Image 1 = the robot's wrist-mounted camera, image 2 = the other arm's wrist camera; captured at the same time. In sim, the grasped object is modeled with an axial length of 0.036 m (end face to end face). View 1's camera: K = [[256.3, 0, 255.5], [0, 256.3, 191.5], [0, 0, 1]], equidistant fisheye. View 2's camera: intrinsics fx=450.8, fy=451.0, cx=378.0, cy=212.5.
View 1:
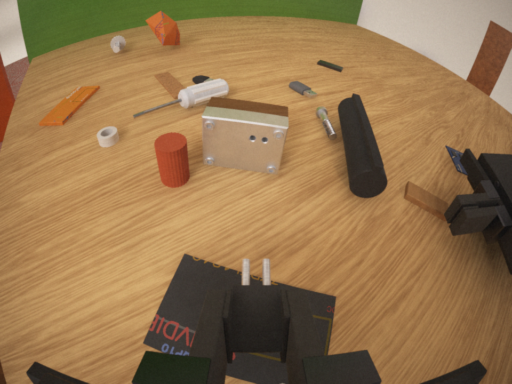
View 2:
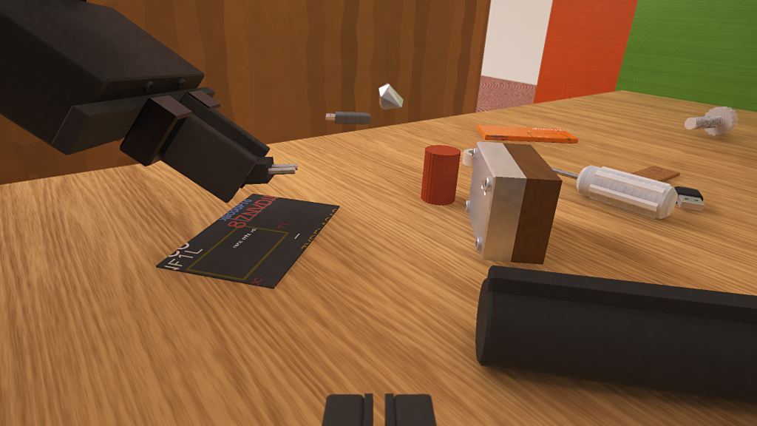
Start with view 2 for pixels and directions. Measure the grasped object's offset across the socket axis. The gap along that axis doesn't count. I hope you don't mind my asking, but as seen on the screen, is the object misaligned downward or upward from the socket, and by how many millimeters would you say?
Upward, 3.3 mm
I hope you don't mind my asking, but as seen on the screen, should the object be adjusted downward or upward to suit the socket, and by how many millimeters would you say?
Downward, 3.3 mm
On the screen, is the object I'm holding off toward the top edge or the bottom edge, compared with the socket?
top
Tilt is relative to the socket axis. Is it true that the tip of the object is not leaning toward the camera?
Yes
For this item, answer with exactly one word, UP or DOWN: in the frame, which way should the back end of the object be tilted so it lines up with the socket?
UP
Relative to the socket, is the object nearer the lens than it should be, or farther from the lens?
Nearer
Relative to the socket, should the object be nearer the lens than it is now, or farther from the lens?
Farther
